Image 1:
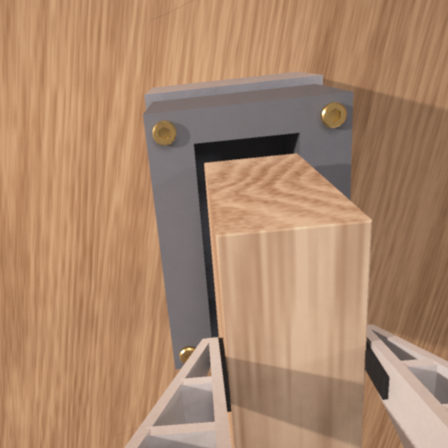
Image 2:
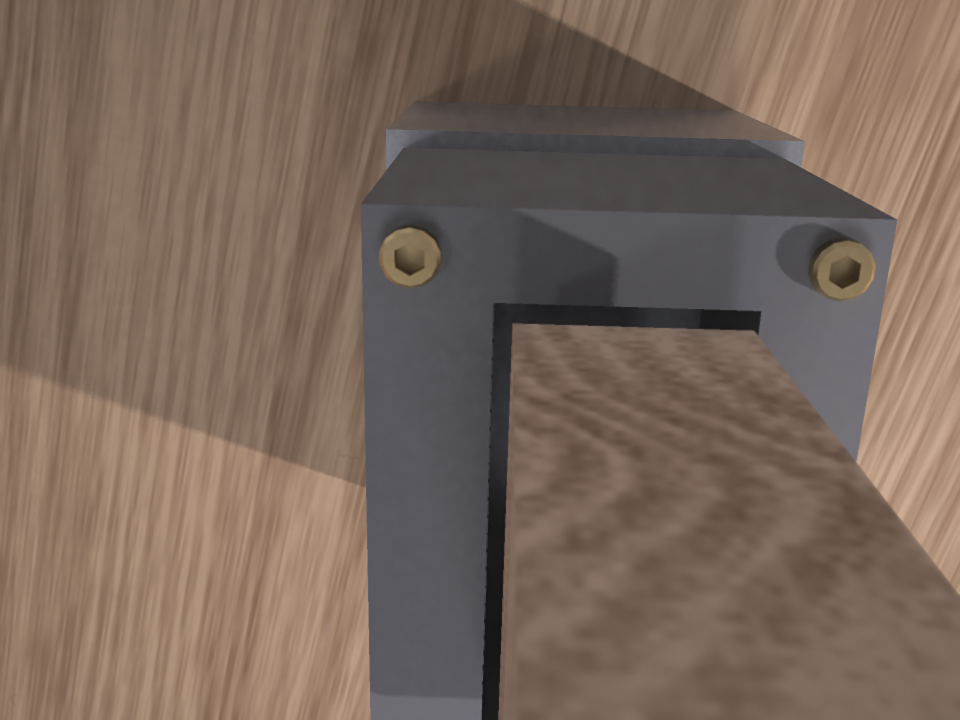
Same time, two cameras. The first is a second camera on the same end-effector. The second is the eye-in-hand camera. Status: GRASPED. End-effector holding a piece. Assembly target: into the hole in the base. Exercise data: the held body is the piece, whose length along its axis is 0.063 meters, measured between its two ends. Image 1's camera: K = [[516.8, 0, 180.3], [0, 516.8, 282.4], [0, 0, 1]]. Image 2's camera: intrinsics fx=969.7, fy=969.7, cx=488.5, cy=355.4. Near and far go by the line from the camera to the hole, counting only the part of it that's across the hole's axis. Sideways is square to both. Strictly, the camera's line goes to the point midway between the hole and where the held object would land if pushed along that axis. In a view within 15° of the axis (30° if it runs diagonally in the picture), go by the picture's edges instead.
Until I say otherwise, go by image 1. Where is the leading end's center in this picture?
(255, 258)
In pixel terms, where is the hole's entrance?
(251, 244)
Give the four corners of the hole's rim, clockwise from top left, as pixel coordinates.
(193, 143), (299, 132), (302, 331), (211, 338)
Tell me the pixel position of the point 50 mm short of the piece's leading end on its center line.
(284, 344)
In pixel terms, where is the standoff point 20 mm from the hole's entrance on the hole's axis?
(260, 268)
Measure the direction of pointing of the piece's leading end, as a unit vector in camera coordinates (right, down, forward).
[0.01, -0.40, 0.92]
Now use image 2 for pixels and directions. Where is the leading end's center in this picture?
(613, 570)
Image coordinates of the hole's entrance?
(607, 555)
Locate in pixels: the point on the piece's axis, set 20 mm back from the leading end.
(634, 682)
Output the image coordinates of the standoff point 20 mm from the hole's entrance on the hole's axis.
(626, 658)
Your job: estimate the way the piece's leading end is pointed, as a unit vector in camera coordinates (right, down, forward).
[0.02, -0.33, 0.94]
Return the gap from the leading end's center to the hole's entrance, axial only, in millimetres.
6.6 mm
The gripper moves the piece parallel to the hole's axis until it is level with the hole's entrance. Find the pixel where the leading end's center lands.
(608, 540)
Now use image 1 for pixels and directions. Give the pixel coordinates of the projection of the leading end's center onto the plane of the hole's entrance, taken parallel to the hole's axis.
(252, 250)
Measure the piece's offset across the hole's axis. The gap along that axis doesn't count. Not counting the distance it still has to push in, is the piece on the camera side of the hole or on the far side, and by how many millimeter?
On the far side, 2.1 mm.
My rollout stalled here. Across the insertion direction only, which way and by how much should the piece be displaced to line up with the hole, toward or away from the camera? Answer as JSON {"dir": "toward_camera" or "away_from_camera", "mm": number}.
{"dir": "toward_camera", "mm": 2.1}
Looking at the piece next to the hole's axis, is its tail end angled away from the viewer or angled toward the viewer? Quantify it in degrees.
0°
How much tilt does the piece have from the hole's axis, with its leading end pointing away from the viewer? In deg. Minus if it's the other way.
0
